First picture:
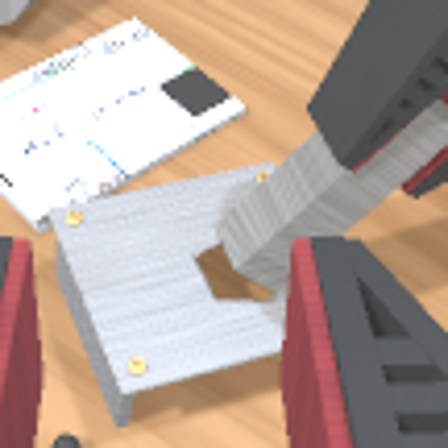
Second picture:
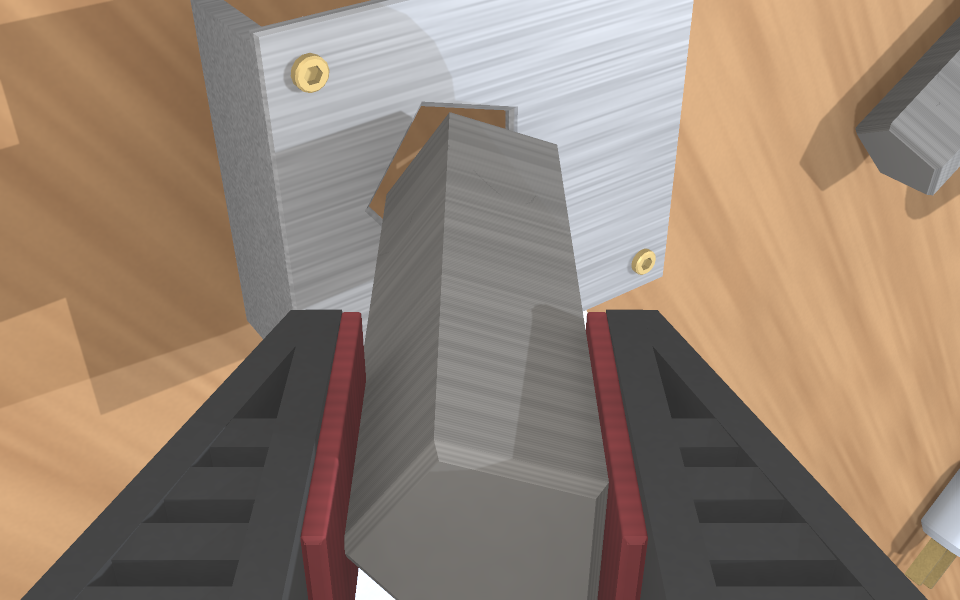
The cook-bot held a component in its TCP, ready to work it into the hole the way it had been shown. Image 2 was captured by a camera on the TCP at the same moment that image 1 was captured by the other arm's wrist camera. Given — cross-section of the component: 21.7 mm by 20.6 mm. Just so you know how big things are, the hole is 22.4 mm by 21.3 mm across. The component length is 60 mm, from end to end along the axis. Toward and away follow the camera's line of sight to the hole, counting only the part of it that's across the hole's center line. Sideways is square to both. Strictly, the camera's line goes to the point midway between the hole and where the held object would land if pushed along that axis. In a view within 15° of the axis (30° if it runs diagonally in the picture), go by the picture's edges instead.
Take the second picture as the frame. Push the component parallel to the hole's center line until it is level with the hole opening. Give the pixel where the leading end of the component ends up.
(453, 171)

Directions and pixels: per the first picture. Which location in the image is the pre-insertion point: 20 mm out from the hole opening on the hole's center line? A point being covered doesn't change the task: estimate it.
(256, 215)

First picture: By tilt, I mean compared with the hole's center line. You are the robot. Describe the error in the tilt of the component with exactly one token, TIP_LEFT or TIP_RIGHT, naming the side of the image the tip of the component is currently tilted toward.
TIP_LEFT

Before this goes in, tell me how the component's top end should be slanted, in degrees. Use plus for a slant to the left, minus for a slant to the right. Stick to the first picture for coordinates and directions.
+28°

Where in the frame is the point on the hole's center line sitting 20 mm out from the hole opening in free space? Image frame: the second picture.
(547, 251)

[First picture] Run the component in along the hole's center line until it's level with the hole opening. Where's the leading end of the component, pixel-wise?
(242, 271)

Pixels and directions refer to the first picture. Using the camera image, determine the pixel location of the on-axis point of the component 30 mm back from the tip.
(334, 178)

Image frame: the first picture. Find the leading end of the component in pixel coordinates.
(246, 257)

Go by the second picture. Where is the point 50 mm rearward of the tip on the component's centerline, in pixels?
(481, 470)

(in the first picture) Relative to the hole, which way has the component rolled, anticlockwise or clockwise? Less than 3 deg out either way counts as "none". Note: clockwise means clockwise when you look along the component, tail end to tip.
none

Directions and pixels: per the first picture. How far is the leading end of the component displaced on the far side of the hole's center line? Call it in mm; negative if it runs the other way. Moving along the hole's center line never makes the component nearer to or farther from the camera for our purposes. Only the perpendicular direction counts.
-1.2

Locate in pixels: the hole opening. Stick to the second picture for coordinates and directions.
(452, 181)

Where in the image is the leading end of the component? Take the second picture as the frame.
(479, 190)

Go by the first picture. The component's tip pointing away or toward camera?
toward

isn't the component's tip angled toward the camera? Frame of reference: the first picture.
yes

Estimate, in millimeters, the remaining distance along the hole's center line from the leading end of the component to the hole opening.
5.9 mm

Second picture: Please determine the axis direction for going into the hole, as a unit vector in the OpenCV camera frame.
[-0.56, -0.48, 0.67]

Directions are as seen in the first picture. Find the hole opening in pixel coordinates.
(240, 267)
